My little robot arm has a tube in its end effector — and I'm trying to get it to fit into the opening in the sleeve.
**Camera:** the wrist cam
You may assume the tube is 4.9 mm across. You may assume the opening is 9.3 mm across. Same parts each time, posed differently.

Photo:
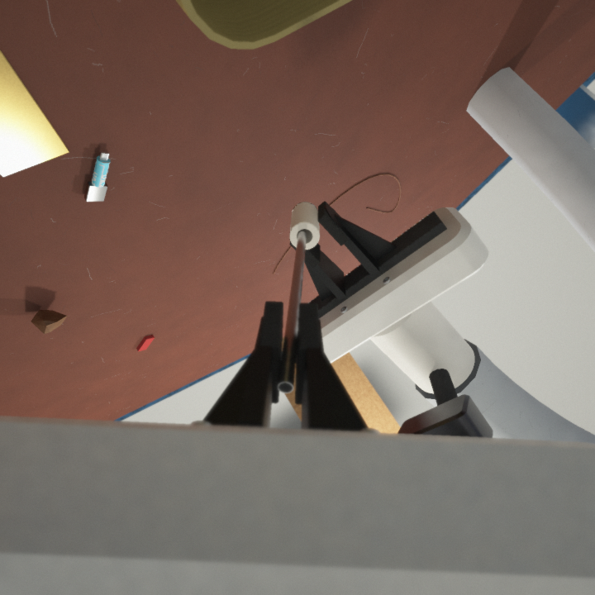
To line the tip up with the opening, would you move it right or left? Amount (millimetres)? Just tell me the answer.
Right, 1.3 mm

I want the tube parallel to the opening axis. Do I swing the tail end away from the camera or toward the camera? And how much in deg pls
Away, 2 degrees
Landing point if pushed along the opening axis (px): (302, 235)

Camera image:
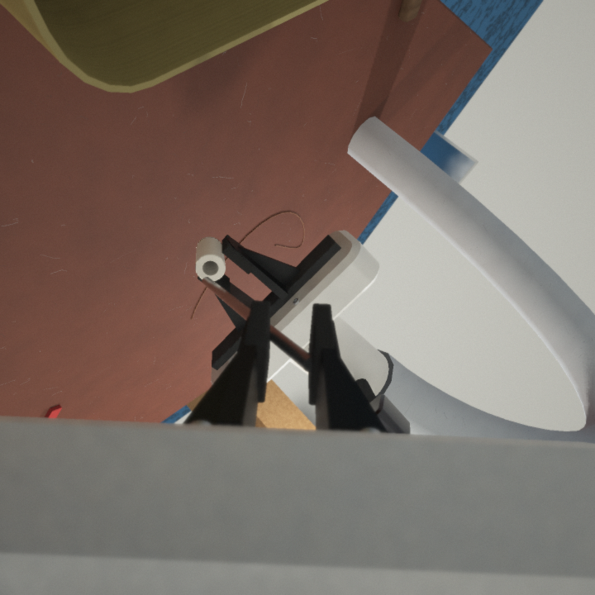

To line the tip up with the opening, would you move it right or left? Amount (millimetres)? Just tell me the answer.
Right, 2.5 mm

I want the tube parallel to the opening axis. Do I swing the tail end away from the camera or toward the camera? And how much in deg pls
Away, 11 degrees
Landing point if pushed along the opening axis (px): (206, 275)

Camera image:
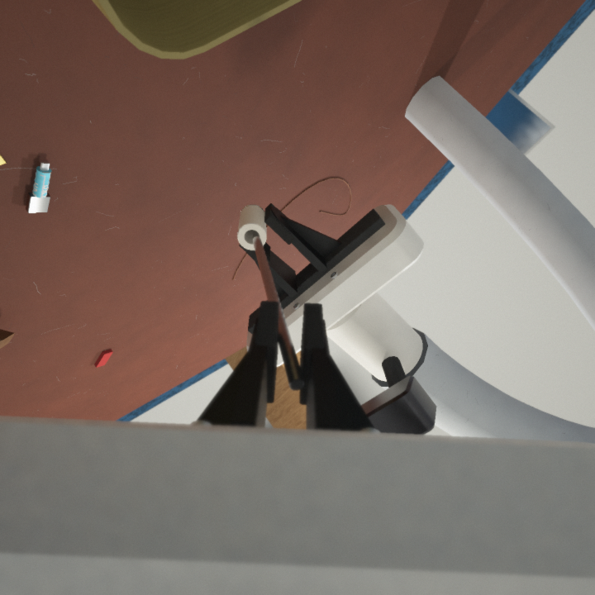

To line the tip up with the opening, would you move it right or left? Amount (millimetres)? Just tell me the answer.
Left, 2.9 mm

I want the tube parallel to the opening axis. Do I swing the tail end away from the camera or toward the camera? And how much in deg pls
Away, 3 degrees
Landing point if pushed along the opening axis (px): (257, 233)

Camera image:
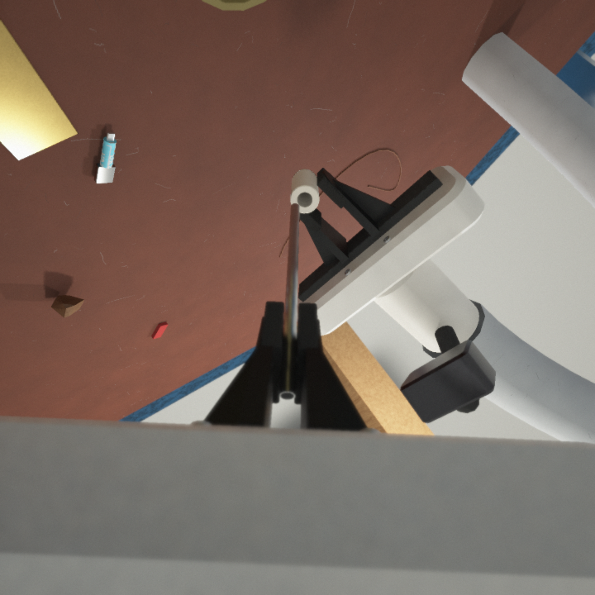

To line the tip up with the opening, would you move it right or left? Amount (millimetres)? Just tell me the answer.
Right, 5.4 mm

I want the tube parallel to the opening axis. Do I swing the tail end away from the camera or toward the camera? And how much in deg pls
Toward, 8 degrees
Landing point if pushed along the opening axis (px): (295, 193)

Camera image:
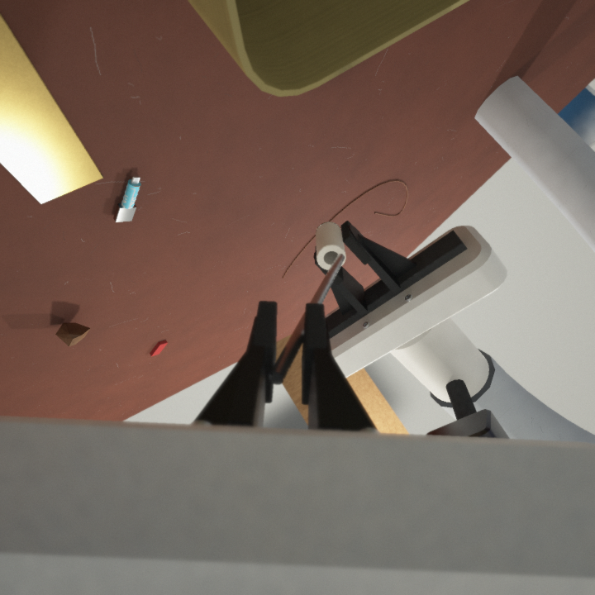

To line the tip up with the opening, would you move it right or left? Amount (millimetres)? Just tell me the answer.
Left, 5.4 mm

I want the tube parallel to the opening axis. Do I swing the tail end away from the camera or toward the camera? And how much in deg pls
Away, 13 degrees
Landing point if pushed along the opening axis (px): (339, 253)
